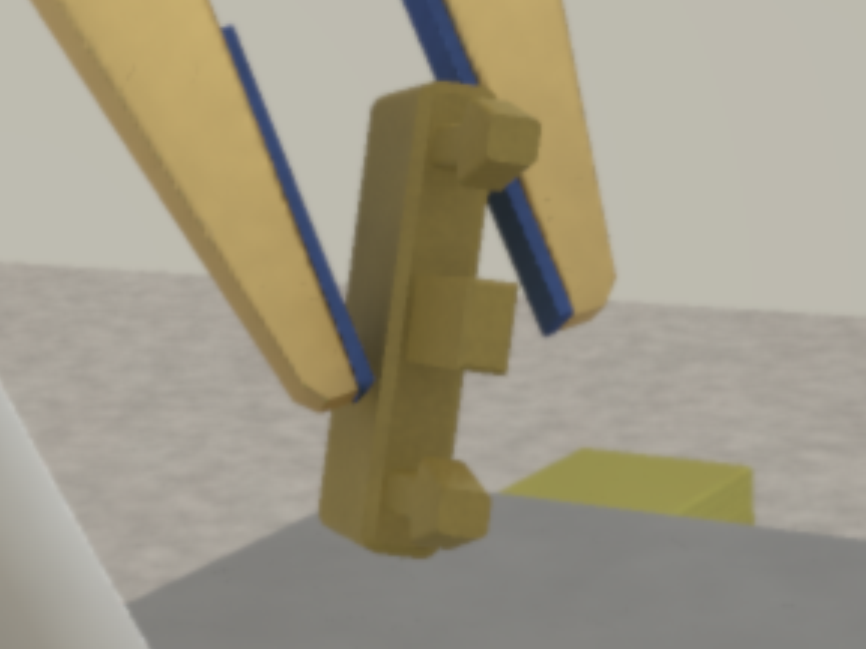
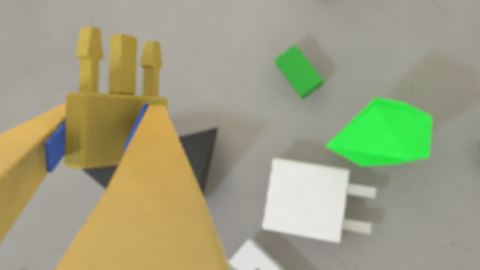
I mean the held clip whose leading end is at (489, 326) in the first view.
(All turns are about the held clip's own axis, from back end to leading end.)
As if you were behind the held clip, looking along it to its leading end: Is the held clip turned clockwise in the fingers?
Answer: No

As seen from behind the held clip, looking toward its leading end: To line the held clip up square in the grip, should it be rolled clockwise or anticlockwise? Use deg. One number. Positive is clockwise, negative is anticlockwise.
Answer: 26
